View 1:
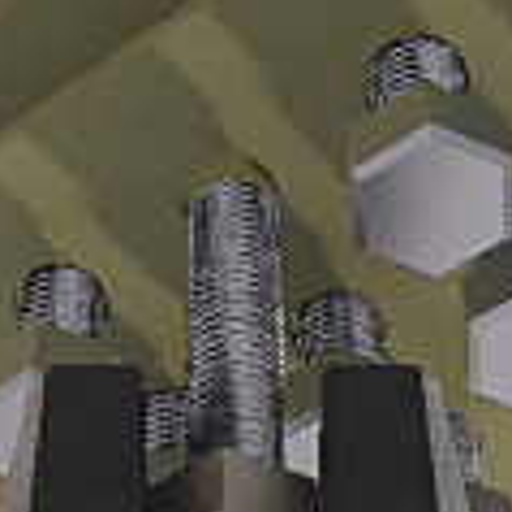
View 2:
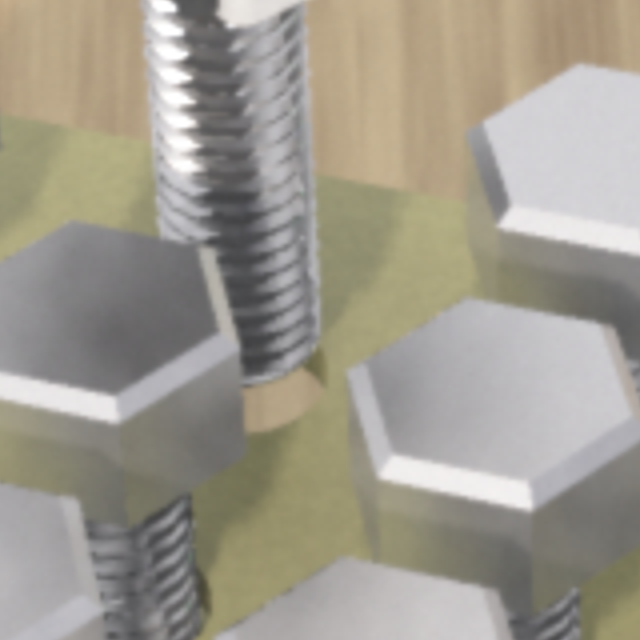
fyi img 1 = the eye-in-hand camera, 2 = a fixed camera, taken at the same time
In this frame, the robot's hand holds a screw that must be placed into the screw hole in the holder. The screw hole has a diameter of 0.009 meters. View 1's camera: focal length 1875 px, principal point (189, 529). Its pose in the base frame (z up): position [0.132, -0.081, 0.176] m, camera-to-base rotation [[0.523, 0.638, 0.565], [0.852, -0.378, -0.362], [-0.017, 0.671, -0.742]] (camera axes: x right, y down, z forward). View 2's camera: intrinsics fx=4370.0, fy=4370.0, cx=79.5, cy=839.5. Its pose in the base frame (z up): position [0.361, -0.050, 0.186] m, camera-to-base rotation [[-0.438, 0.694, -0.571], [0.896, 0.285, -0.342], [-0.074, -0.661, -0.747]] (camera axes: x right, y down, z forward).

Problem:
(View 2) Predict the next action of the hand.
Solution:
It's lined up and straight, so push it straight in.
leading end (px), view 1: (235, 214)
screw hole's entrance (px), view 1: (230, 198)
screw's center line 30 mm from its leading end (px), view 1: (233, 429)
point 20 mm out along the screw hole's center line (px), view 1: (229, 331)
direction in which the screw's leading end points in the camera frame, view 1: [0.02, -0.67, 0.74]
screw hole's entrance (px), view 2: (241, 374)
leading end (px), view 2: (245, 340)
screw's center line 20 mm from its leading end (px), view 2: (224, 29)
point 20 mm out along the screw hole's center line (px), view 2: (222, 69)
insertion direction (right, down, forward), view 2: [0.07, 0.66, 0.75]
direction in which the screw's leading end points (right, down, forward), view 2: [0.08, 0.66, 0.74]
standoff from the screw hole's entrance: 0.3 cm
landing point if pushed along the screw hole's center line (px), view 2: (247, 378)
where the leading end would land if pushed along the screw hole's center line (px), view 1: (235, 198)

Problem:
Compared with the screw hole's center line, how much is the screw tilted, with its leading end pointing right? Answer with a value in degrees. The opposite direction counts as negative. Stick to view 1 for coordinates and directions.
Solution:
0

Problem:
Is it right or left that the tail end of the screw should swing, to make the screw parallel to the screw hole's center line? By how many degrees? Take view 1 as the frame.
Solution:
0°
